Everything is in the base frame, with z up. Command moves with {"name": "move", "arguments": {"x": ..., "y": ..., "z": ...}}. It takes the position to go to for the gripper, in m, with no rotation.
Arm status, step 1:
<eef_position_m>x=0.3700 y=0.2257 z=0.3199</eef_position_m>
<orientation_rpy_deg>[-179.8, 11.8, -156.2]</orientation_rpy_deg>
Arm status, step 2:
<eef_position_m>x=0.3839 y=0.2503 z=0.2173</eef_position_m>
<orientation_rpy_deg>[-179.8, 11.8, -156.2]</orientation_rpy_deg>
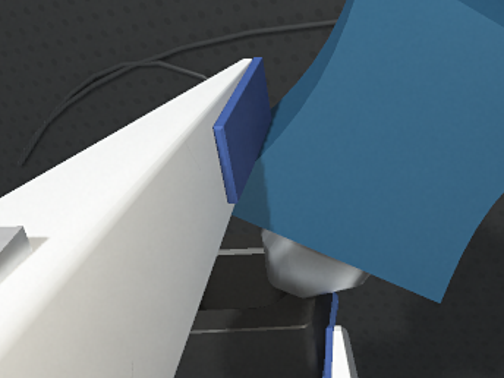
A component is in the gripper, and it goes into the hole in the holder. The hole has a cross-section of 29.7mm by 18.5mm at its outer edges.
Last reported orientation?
[-179.8, 11.8, -156.2]
